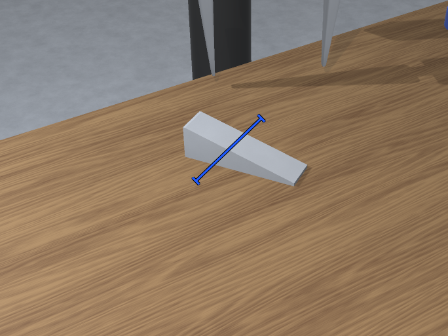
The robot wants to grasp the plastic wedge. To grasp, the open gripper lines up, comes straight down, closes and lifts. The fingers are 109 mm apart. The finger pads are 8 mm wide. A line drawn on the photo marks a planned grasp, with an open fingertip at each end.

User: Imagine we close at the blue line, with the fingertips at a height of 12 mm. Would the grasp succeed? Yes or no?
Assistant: Yes
